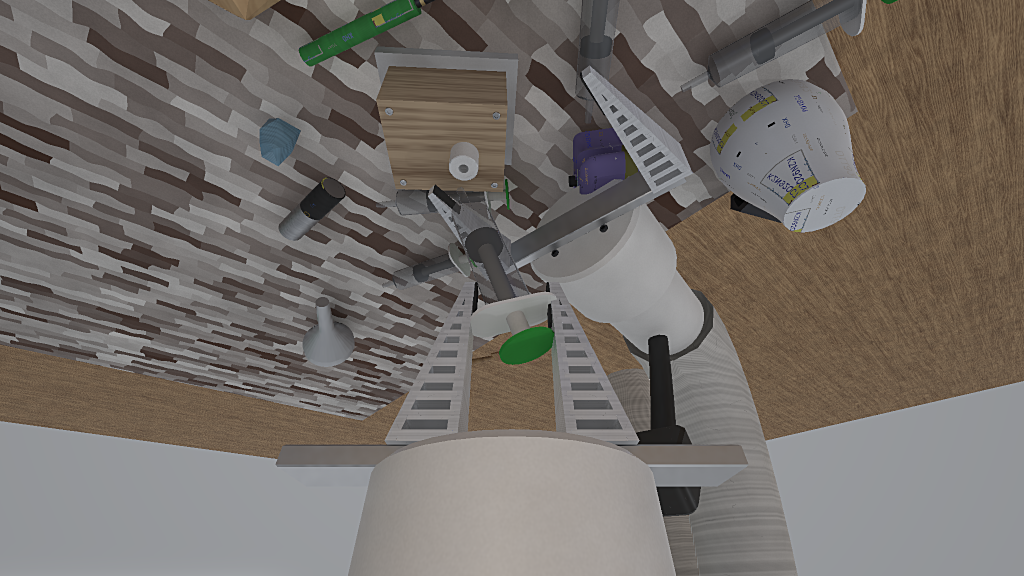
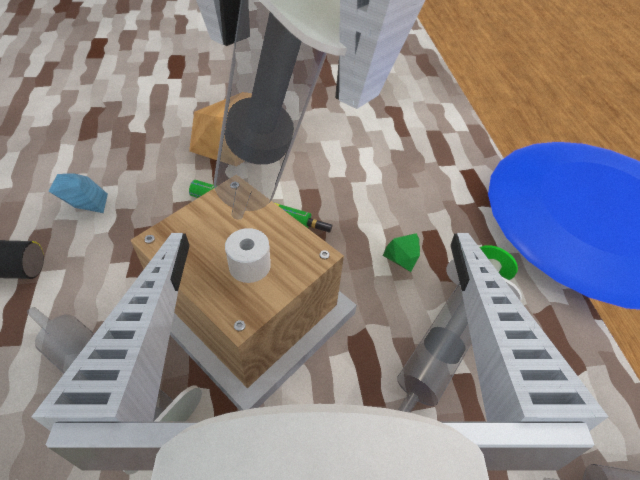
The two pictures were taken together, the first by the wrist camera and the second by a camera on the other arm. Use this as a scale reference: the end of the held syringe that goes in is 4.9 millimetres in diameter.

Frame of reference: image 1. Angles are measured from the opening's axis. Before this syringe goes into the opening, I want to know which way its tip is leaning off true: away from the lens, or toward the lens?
Away from the lens
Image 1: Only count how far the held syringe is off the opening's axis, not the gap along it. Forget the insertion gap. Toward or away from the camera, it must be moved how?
Toward the camera
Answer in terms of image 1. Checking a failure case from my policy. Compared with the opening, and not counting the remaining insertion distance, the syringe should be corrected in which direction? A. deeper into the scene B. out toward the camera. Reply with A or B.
B
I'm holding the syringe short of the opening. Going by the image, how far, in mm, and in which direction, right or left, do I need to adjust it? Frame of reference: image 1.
0.8 mm, right
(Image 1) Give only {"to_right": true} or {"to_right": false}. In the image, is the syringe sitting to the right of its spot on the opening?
{"to_right": false}
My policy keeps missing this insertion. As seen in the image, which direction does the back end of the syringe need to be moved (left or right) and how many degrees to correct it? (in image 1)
Left, 17 degrees
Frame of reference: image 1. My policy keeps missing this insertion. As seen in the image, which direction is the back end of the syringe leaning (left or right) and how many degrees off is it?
Right, 17 degrees
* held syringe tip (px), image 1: [460, 190]
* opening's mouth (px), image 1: [463, 168]
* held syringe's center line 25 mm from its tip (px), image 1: [473, 220]
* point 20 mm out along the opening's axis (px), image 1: [461, 192]
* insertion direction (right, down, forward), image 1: [-0.03, -0.79, 0.61]
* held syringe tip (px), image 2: [237, 214]
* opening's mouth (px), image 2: [246, 244]
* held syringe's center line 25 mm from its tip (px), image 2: [248, 171]
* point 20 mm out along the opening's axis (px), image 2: [241, 206]
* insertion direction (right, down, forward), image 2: [-0.04, 0.63, 0.78]
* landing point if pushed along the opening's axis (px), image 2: [241, 245]
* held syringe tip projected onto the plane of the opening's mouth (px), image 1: [461, 171]
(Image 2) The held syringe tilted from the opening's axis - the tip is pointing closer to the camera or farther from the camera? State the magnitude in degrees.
14 degrees farther
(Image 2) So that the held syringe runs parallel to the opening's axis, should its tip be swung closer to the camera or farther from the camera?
closer
